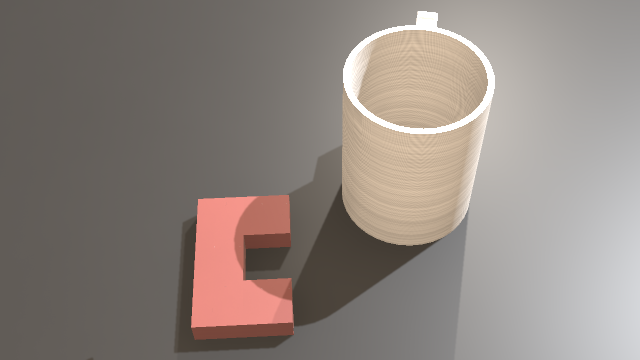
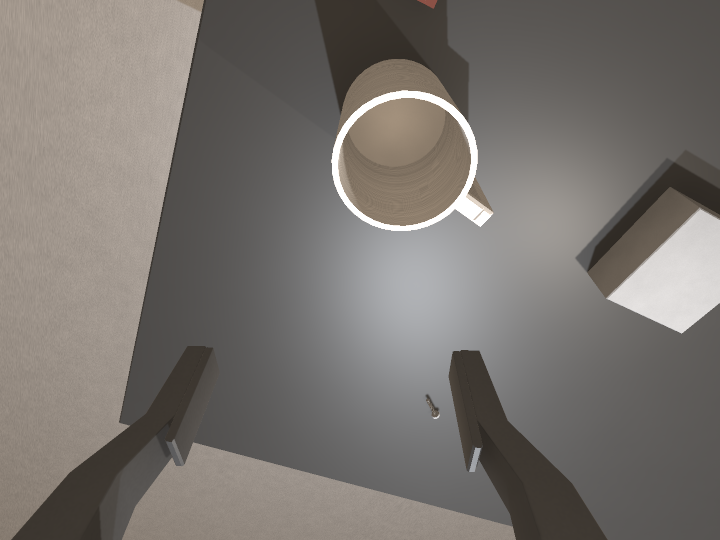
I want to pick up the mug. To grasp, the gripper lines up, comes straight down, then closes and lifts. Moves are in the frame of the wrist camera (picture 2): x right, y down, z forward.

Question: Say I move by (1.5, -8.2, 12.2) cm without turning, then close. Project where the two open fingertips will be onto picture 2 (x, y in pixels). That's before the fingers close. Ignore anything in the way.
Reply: (312, 174) and (431, 175)

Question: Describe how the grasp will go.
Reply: It's held firmly, and lifts cleanly.

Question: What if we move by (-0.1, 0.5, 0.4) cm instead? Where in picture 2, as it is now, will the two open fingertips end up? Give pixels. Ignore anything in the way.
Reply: (218, 373) and (445, 377)

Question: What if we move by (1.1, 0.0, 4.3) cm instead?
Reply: (279, 337) and (454, 339)
